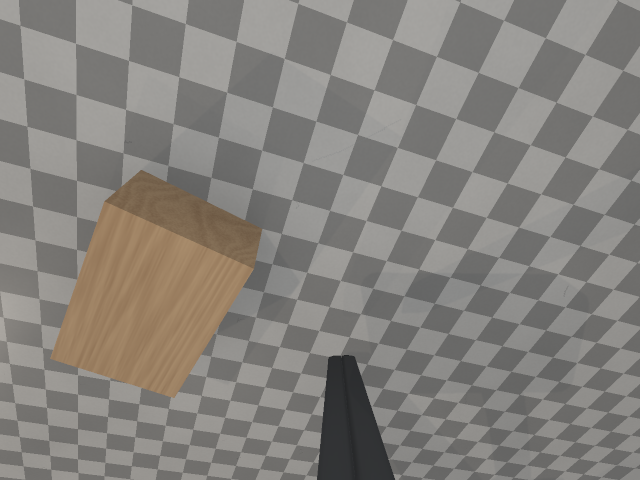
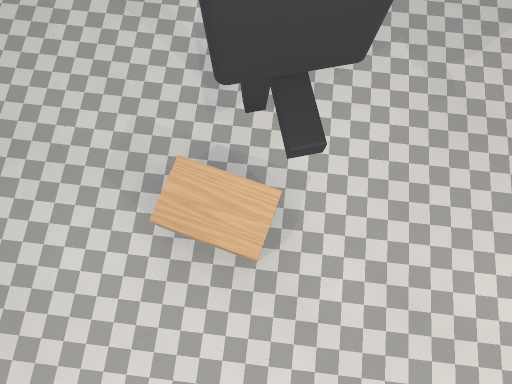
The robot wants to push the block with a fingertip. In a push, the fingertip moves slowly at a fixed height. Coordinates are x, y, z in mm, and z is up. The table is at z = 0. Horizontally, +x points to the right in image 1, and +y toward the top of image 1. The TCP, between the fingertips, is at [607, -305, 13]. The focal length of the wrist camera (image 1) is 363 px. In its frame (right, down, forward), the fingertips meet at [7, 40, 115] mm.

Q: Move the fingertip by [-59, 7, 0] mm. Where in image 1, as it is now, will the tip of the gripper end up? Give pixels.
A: [144, 354]

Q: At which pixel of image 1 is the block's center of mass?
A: [159, 292]

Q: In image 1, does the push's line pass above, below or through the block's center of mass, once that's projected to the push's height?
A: Below it

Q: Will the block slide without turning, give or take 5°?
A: No

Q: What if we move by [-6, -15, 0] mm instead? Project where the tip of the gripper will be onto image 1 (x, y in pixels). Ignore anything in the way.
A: [322, 396]

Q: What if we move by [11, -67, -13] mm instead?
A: [359, 448]

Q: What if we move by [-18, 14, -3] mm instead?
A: [283, 328]

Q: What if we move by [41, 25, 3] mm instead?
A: [490, 307]

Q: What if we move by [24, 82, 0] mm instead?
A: [470, 86]

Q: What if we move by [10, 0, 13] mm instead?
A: [380, 399]
